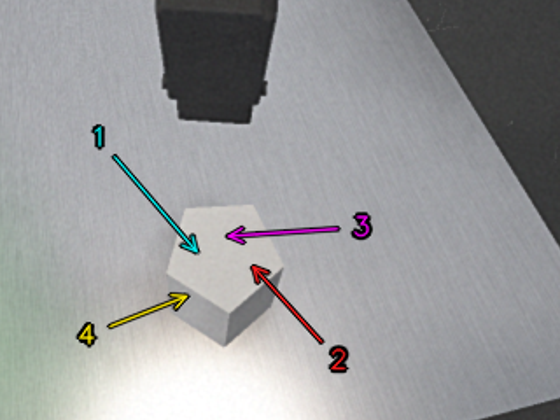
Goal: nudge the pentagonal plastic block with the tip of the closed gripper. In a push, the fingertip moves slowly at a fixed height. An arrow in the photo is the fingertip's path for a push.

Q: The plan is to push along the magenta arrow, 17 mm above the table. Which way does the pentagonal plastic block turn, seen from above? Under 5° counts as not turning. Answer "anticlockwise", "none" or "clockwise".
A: anticlockwise
